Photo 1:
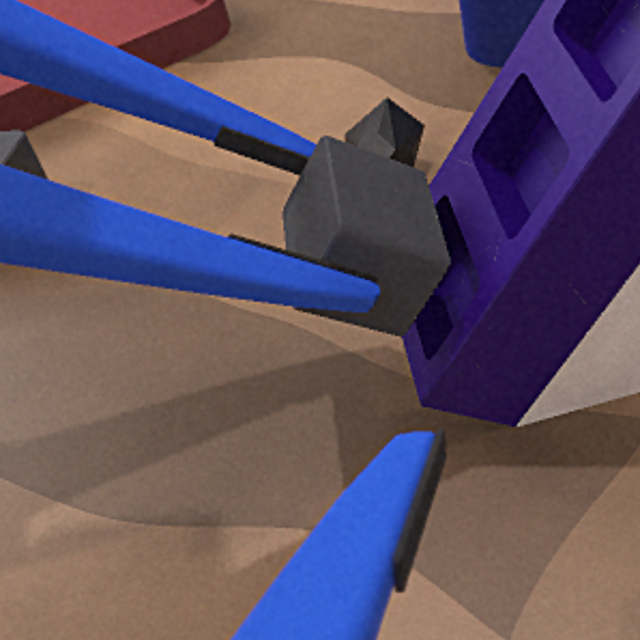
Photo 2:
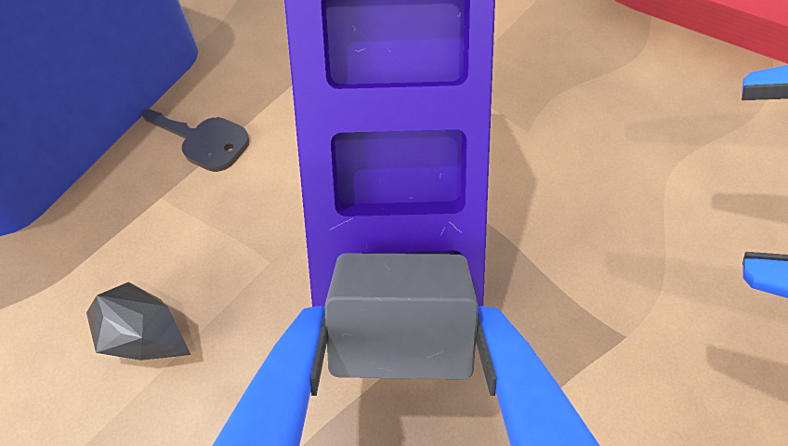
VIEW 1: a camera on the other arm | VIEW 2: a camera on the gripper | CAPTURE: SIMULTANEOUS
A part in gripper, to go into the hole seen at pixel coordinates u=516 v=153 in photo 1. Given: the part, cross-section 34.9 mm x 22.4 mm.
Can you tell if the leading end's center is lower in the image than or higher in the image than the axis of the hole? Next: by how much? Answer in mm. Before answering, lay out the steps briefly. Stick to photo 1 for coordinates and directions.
Leading end at [413, 251], hole at [516, 153]
Gap along the axis ≈ 7.7 mm
Pushed straight in, it lands at [444, 261]
Its miss has a component of 127.1 px down in the image
Scale that way ≈ 4.65 px/mm
Offset = 127.1 / 4.65 = 27.3 mm
=> 27.3 mm lower
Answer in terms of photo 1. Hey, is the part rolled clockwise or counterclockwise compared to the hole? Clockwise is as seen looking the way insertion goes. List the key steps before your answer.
Across its leading end, its midline runs from [391, 287] to [437, 214]
Matched to the hole, that would run from [391, 288] to [436, 213]
So it's rolled about 2° clockwise
=> Clockwise
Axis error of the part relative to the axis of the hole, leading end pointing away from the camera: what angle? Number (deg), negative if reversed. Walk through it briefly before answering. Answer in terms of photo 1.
If it were straight, the part would be seen about 65° from end-on
It's seen about 67° from end-on
Its rear end leans 67 - 65 = 2° farther from the camera, so its leading end points closer to the camera
=> -2
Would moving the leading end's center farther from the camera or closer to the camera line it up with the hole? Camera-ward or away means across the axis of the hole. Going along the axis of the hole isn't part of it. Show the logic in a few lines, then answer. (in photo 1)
Photo 1: leading end at [413, 251], hole at [516, 153]
Photo 2: leading end at [401, 290], hole at [399, 174]
Let g be the gap along the axis, d the offset away from photo 1's camera, and s the offset downward in photo 1
s ≈ 27.3 mm
In photo 1 it looks 12.3 mm out along the axis: 0.88 g + 0.47 d - 0.04 s = 12.3
In photo 2 it looks -1.1 mm across the axis (right is positive): -0.91 d + 0.42 s = -1.1
Solving: g = 7.8 mm, d = 13.8 mm
=> Closer
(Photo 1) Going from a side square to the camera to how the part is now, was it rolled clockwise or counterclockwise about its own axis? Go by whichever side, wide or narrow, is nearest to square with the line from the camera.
Clockwise
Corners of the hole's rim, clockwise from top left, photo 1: [522, 68], [572, 154], [510, 245], [469, 152]
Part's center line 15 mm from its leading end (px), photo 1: [349, 231]
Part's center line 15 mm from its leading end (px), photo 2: [401, 319]
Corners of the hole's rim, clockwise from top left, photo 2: [329, 132], [467, 129], [465, 213], [335, 216]
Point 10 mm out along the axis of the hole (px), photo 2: [399, 185]
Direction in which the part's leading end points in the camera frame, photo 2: [0.03, -0.38, 0.92]
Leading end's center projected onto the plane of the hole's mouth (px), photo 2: [401, 277]
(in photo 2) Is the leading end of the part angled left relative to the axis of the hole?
No
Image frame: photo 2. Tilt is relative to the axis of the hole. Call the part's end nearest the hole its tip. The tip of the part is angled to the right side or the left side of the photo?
It is angled to the right side.
